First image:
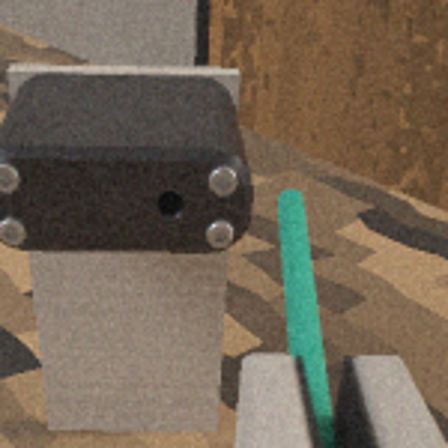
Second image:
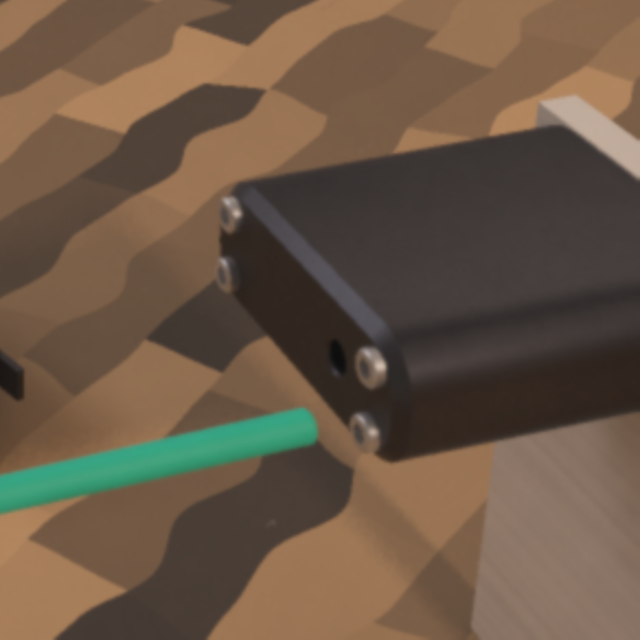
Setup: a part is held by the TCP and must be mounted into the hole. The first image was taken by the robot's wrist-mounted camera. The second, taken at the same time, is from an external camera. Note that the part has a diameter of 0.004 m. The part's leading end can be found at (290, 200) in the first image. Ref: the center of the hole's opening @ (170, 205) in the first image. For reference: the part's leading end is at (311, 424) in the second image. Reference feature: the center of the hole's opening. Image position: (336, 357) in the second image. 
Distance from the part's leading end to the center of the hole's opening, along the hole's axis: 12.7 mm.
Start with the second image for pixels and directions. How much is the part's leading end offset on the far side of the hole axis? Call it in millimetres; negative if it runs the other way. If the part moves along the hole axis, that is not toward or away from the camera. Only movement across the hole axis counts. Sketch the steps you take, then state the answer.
The second image: tip at (311, 424), hole at (336, 357)
The first image: tip at (290, 200), hole at (170, 205)
Let g be the gap along the axis, d the offset away from the second image's camera, and s the offset downward in the second image
s ≈ 6.7 mm
In the second image it looks 4.1 mm out along the axis: 0.91 g + 0.42 d - 0.01 s = 4.1
In the first image it looks 18.2 mm across the axis (right is positive): -0.8 d + 0.6 s = 18.2
Solving: g = 12.8 mm, d = -17.7 mm
Answer: -17.7
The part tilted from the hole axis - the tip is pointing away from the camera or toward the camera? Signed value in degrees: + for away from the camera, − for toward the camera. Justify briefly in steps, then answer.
If it were straight, the part would be seen about 66° from end-on
It's seen about 72° from end-on
Its rear end leans 72 - 66 = 6° away from the camera, so its tip points toward the camera
Answer: -6
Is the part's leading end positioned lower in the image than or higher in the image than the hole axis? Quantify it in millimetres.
6.7 mm lower
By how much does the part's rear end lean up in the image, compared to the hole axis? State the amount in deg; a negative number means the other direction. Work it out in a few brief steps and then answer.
Tip at (311, 424)
30 mm back along its center line: (41, 485)
If it were straight, that would be at (46, 478)
The difference has a component of 6.1 px down in the image
At about 9.68 px/mm, that's 6.1 / 9.68 = 0.6 mm
Its rear end leans asin(0.6 / 30) = 1° that way, so its tip points up in the image
Answer: -1
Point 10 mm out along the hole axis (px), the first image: (171, 229)
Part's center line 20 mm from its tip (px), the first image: (297, 268)
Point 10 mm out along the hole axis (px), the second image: (256, 373)
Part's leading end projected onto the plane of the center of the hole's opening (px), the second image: (421, 402)
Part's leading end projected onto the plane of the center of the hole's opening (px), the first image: (280, 170)
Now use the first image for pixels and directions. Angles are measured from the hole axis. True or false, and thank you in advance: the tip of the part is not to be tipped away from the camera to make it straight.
False
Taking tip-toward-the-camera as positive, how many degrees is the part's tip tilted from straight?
4 degrees
